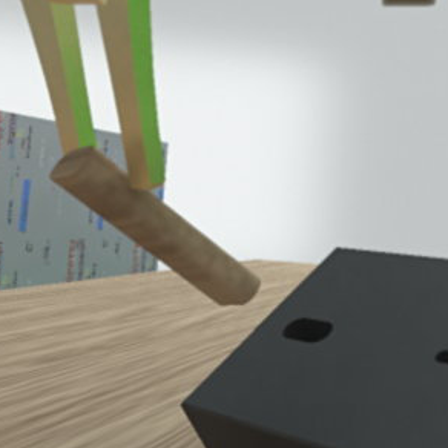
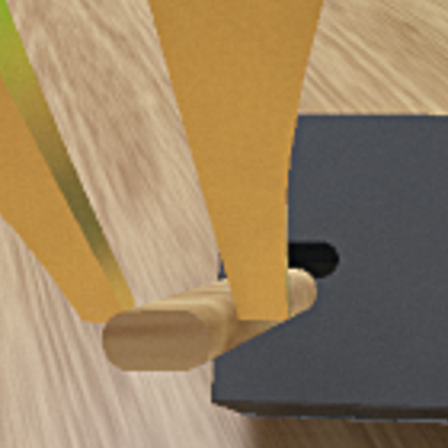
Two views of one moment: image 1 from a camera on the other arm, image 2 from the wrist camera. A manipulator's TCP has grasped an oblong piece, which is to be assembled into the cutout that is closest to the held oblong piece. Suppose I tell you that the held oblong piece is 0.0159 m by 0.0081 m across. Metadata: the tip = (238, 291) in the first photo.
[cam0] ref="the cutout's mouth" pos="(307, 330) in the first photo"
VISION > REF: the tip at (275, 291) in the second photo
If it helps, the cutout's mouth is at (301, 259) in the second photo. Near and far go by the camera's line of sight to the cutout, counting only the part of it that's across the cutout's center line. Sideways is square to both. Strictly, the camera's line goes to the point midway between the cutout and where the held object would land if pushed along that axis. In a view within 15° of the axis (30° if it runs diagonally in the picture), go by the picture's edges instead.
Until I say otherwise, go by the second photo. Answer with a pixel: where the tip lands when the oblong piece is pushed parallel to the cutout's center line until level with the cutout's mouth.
(293, 314)
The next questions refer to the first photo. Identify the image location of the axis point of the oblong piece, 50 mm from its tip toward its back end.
(77, 167)
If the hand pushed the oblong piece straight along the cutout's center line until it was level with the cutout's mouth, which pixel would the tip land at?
(274, 360)
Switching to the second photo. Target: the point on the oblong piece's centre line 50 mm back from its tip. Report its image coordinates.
(159, 338)
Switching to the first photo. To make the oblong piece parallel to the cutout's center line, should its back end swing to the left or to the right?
Right
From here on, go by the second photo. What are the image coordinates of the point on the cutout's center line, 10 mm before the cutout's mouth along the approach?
(295, 247)
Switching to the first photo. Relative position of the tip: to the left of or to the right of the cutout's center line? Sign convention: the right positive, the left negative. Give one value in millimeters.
-10.9
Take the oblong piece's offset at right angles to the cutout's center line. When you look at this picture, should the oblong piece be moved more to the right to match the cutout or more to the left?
right
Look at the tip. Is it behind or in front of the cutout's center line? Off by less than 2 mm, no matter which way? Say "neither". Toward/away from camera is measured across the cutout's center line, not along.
In front
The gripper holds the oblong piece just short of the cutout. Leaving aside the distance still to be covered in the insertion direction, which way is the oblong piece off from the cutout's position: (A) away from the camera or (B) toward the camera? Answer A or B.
B
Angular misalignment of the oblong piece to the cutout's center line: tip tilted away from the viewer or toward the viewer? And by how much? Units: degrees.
Away, 4 deg
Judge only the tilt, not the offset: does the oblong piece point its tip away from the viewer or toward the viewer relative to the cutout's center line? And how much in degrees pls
Away, 4 deg
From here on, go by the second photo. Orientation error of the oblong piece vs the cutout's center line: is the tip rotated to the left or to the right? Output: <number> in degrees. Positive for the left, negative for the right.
-18
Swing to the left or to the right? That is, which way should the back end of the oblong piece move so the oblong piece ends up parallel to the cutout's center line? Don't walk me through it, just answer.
Right
